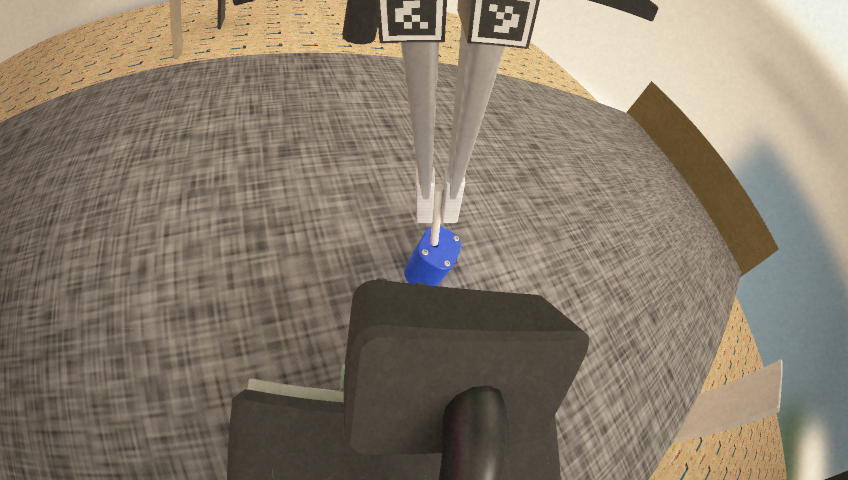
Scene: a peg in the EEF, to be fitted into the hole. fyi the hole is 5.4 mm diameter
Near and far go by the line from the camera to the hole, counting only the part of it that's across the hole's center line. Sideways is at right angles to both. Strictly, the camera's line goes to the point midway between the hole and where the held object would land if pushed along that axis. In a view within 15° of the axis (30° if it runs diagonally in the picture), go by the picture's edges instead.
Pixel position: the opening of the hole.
[434, 244]
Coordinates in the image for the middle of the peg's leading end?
[434, 242]
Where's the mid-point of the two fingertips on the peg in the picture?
[436, 214]
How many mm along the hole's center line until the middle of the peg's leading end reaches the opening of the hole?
4.0 mm
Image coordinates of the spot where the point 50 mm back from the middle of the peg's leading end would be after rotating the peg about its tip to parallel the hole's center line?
[467, 191]
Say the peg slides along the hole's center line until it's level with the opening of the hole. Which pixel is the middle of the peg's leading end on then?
[432, 245]
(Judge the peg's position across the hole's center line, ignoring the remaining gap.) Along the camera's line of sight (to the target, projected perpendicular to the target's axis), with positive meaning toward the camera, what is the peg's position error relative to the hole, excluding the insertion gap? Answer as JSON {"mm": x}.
{"mm": 2.4}
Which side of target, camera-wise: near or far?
Near.
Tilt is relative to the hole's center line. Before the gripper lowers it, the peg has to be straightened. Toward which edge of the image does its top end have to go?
Right
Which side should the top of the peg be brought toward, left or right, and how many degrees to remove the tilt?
Right, 12°
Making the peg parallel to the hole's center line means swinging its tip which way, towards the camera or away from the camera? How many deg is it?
Towards, 15°
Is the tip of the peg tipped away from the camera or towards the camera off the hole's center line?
Away
